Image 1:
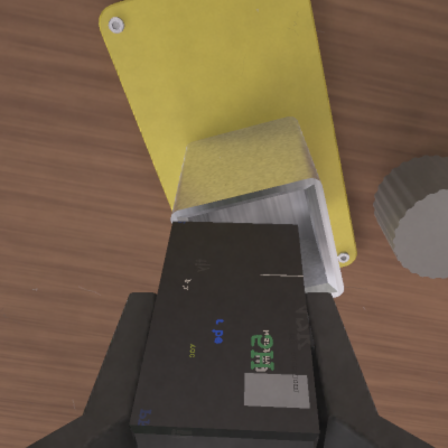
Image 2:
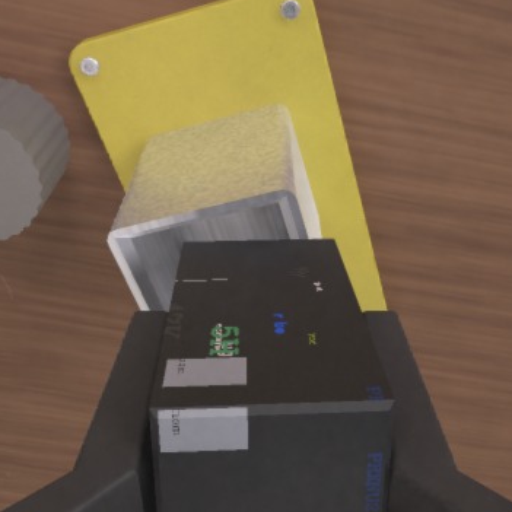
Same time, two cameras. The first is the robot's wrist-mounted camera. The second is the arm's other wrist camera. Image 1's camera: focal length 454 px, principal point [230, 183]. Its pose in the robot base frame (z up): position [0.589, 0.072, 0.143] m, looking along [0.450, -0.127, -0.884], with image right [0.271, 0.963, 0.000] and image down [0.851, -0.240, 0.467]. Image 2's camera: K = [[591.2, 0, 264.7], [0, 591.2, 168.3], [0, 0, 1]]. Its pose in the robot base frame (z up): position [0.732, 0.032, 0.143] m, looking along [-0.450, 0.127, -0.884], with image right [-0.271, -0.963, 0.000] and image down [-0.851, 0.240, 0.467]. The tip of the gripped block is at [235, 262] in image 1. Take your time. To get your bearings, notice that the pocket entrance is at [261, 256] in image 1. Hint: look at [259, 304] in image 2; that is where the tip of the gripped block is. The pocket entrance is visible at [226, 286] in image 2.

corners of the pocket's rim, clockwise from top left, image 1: [186, 221], [307, 192], [329, 287], [221, 310]
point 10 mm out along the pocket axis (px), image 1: [263, 281]
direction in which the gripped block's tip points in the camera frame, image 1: [0.05, -0.61, 0.79]
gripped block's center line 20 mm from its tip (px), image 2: [263, 367]
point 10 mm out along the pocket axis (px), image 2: [223, 320]
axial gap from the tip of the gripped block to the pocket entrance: 4.1 mm
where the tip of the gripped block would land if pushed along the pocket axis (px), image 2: [259, 290]
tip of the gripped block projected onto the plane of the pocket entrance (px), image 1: [234, 252]

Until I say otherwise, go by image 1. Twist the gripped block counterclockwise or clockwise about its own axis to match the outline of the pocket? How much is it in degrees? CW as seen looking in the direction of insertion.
16° counterclockwise

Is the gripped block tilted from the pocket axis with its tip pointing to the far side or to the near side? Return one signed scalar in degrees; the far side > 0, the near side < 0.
-10

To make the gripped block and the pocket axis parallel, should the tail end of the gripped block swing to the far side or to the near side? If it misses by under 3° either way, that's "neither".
near side

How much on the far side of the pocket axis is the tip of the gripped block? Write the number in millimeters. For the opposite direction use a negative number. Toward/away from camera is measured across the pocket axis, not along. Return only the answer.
-1.6

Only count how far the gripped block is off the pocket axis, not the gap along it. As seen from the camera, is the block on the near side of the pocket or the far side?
near

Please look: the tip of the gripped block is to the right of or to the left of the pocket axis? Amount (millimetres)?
6.7 mm left

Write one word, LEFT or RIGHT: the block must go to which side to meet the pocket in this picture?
RIGHT

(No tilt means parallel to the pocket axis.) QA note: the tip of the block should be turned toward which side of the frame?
Left

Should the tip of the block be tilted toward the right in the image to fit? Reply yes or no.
no
